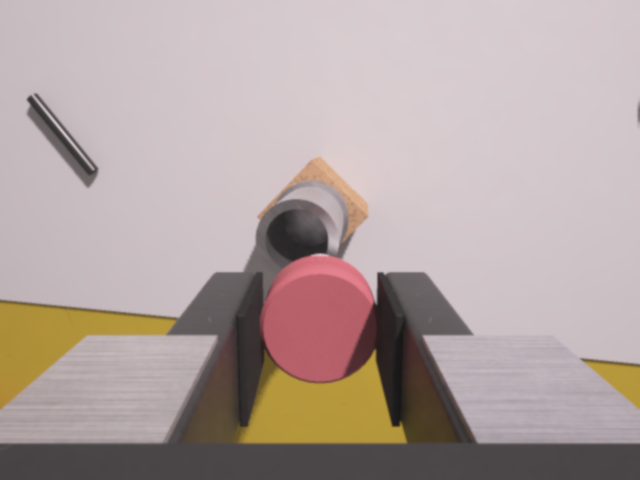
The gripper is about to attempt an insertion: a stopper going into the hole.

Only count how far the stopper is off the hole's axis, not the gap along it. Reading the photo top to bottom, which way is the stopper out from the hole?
Toward the bottom
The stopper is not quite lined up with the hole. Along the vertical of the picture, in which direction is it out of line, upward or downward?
Downward
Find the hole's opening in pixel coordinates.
(296, 240)
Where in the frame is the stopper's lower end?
(320, 279)
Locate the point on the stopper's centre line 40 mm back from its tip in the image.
(320, 323)
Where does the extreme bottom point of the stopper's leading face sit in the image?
(320, 304)
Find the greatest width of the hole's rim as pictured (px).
64 px
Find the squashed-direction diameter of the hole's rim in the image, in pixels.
62 px
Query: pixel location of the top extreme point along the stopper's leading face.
(320, 254)
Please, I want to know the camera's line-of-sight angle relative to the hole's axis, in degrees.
13°
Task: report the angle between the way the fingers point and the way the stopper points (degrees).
0°
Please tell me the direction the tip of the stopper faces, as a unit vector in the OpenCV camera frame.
[0.00, -0.19, 0.98]
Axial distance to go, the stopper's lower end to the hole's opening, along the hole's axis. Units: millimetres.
Can't tell exactly when looking along the axis: probably 0 to 18 mm. A look from the side would help.
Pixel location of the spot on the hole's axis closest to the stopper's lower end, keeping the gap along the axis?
(294, 244)
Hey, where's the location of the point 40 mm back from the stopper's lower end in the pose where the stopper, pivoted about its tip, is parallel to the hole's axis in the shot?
(307, 322)
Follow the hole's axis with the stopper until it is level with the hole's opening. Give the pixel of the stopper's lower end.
(321, 274)
